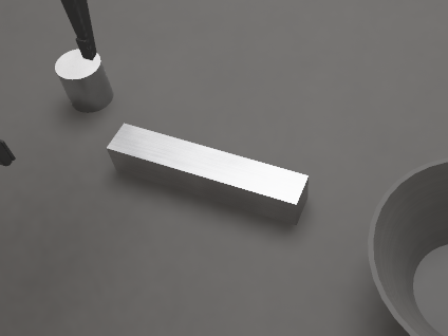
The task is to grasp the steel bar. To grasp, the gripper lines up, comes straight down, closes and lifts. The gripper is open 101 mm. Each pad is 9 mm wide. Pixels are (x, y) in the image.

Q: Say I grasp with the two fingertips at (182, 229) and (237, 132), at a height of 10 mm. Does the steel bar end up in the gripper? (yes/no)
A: yes
